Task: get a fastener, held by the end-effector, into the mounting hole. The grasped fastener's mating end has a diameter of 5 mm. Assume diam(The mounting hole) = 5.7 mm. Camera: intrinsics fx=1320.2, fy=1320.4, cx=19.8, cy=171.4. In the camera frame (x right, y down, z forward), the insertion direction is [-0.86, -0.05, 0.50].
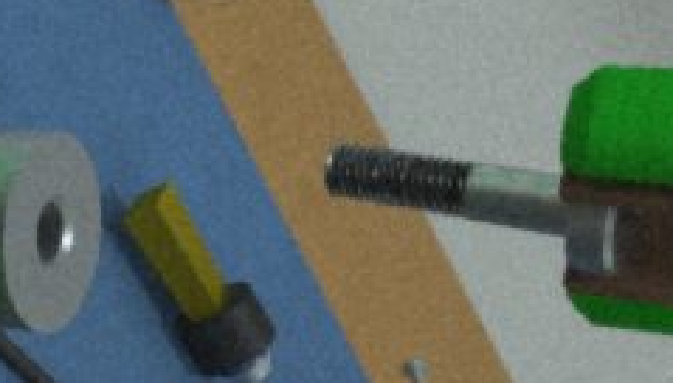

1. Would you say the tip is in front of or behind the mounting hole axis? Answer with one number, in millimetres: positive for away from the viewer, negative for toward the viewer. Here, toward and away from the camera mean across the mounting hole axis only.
+5.8

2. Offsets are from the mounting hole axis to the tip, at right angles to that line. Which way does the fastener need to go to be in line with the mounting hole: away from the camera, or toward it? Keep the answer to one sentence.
It needs to go toward the camera.

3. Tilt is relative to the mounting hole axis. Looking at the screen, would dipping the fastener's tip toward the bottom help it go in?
Yes

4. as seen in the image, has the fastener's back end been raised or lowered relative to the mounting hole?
it's been lowered.

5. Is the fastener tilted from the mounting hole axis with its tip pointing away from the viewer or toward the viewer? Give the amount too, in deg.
away, 6°

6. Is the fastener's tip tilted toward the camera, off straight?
No.

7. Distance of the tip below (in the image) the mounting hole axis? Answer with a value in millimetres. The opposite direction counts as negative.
-7.5

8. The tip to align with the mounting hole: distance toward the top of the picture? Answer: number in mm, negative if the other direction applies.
-7.5

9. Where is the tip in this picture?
(335, 168)

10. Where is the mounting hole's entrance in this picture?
(55, 232)

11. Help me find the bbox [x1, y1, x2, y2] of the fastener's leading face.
[323, 141, 346, 195]

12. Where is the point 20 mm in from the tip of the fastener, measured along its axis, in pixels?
(572, 207)

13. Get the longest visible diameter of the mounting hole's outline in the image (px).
61 px

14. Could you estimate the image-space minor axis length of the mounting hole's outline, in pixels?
29 px

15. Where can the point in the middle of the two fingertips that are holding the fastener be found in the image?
(570, 198)

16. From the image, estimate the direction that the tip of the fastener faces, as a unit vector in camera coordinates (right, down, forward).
[-0.79, -0.15, 0.59]

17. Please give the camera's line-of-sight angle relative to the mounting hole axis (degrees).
61°

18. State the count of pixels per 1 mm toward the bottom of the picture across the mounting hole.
10.7

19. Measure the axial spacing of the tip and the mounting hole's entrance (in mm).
24.3 mm

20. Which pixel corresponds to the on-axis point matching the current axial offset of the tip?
(309, 254)

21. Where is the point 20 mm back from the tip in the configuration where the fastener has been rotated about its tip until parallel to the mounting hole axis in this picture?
(580, 181)

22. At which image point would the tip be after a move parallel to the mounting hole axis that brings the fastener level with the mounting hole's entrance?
(89, 156)
